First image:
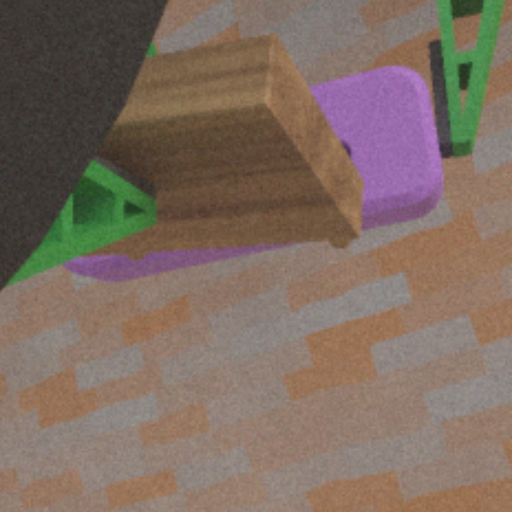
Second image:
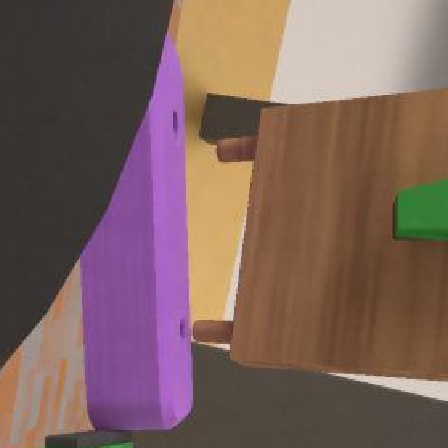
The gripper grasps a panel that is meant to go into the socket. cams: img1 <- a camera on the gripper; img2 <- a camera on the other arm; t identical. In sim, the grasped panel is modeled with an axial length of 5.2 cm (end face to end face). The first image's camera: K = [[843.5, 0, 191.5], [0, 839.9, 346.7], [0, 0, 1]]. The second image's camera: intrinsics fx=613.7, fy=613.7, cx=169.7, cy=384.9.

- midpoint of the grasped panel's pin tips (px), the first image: (235, 243)
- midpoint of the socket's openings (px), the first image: (229, 181)
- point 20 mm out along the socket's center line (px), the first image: (196, 155)
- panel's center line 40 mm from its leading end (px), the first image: (127, 142)
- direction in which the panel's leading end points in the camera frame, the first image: [0.43, 0.26, 0.86]
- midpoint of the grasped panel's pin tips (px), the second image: (207, 240)
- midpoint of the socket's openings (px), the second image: (179, 231)
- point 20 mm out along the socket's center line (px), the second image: (280, 223)
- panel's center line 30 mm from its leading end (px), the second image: (346, 238)
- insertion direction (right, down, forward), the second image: [-0.98, 0.02, 0.20]
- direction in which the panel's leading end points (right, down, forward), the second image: [-0.90, -0.09, 0.43]
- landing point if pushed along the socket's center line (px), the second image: (190, 241)
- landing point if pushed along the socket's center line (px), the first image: (240, 246)
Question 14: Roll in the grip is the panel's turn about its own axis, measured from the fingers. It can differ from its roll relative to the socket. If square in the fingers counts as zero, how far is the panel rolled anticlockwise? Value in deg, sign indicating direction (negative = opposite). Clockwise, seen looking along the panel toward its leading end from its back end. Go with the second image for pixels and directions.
1
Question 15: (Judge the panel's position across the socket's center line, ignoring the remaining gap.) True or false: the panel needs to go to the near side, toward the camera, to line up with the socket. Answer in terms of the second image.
True
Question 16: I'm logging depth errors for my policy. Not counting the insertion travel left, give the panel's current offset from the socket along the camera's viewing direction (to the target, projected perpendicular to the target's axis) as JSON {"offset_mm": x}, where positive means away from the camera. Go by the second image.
{"offset_mm": 13}
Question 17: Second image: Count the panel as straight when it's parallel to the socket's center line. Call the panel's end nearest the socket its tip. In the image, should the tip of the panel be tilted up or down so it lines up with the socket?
down
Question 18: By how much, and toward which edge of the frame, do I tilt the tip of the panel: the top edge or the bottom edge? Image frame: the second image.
3° toward the bottom edge
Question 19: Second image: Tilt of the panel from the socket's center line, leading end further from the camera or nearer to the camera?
further
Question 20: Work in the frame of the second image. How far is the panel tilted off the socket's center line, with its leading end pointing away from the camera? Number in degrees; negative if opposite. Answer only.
15
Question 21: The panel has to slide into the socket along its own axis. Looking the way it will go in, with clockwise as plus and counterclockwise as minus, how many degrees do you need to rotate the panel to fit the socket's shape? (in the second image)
-10°
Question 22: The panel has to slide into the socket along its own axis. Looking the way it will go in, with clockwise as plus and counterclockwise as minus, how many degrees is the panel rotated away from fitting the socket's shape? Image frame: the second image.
+10°
